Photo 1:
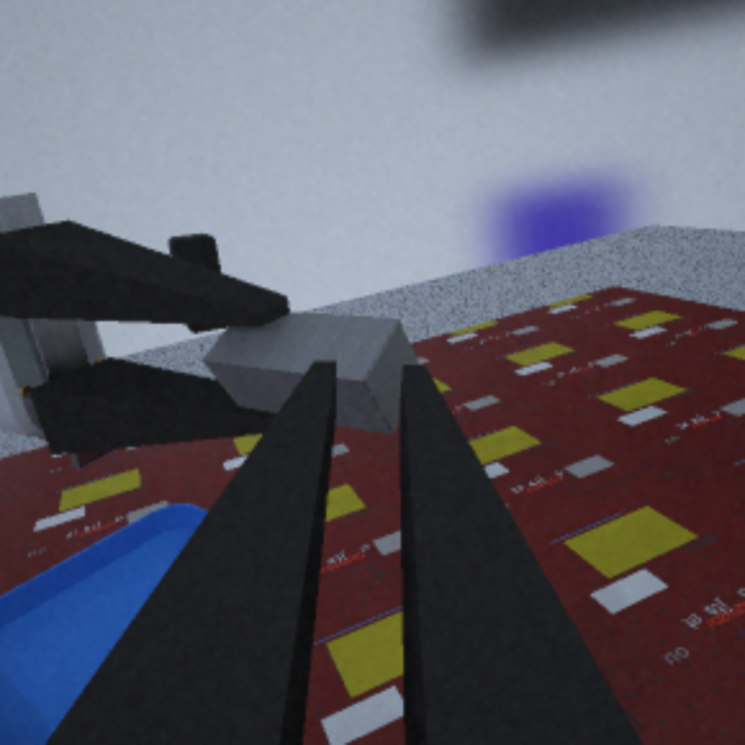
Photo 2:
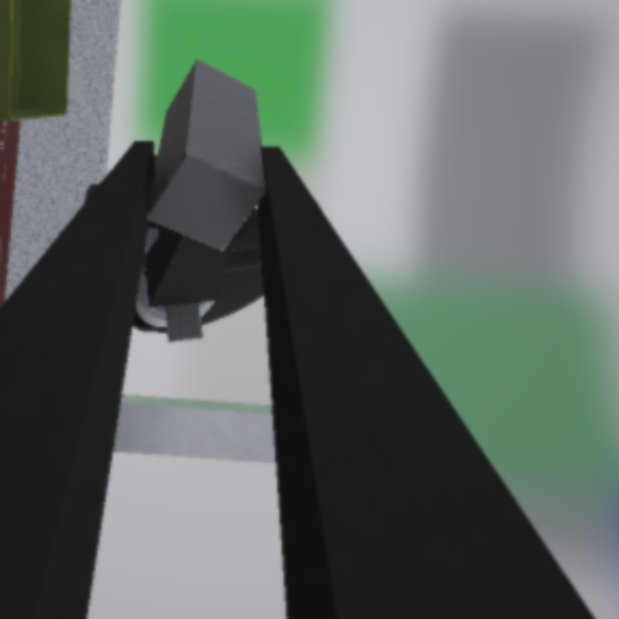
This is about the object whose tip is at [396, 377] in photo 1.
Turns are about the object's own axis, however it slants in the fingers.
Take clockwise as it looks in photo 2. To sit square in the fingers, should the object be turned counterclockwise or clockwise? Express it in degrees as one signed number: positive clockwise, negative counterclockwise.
-27
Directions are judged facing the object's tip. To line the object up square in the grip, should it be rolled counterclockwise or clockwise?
Clockwise
